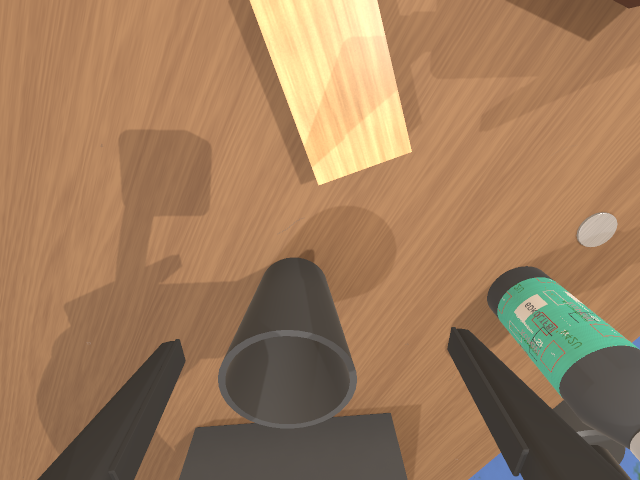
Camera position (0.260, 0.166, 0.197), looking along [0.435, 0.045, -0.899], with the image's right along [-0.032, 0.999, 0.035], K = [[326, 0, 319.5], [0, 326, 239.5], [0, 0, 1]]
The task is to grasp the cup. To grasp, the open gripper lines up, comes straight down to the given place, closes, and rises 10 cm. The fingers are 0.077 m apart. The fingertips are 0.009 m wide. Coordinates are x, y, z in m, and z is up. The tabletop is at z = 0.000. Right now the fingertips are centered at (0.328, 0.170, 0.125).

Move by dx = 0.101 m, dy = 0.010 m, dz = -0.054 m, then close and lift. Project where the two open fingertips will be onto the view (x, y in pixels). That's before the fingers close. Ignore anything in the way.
(260, 412) and (394, 406)

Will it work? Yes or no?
No
